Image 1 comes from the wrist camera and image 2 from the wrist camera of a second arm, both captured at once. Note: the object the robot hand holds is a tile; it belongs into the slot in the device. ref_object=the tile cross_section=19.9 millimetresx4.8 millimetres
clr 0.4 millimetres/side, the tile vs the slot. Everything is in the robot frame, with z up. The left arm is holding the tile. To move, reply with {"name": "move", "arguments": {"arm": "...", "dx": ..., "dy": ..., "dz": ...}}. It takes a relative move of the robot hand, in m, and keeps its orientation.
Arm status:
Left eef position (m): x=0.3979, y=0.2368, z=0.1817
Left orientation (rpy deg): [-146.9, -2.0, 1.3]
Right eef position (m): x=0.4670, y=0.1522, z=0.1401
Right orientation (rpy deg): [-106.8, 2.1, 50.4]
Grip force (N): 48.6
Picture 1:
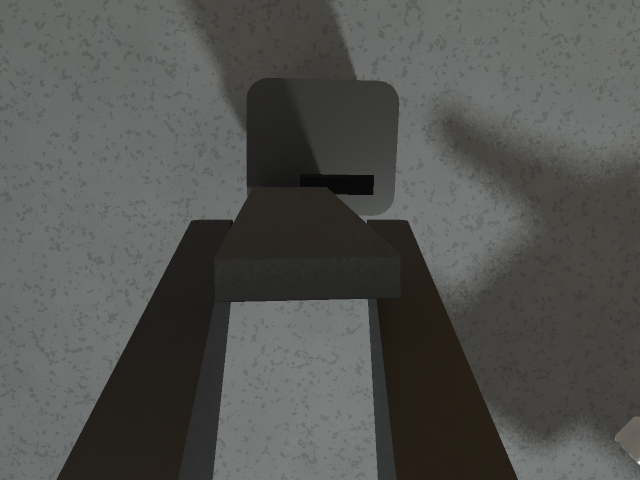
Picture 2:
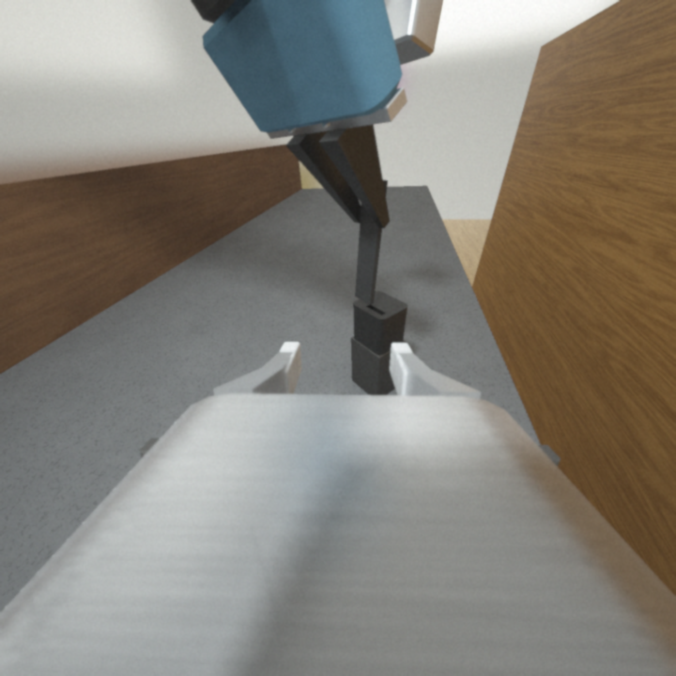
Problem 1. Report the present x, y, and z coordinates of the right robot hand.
x=0.4670, y=0.1522, z=0.1401

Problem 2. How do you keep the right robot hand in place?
{"name": "move", "arguments": {"arm": "right", "dx": 0.0000, "dy": 0.0000, "dz": 0.0000}}
